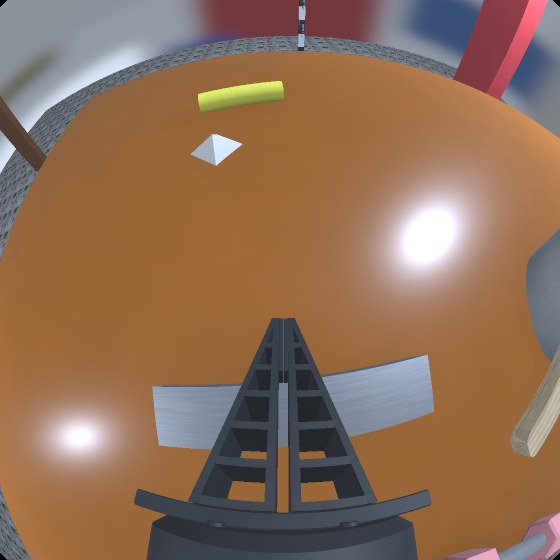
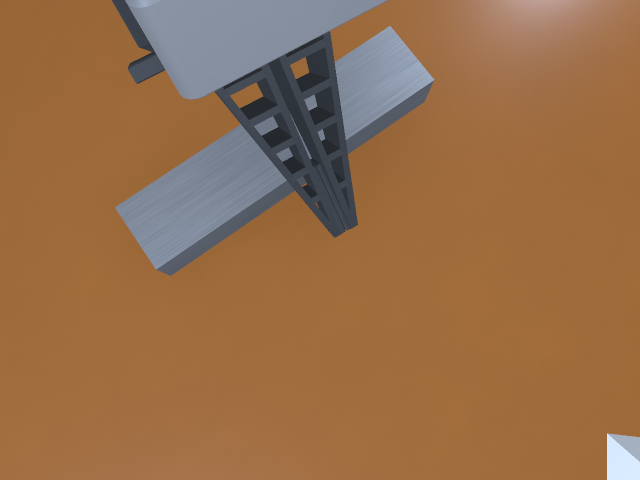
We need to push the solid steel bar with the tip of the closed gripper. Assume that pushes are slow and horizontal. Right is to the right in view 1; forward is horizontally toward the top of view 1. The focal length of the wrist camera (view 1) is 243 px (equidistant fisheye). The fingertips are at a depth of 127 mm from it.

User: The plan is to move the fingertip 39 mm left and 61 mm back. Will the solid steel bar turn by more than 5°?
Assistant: Yes

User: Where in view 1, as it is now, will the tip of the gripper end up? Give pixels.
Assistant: [208, 434]

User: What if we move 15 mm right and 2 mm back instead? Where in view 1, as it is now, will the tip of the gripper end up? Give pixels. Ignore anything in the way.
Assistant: [310, 329]
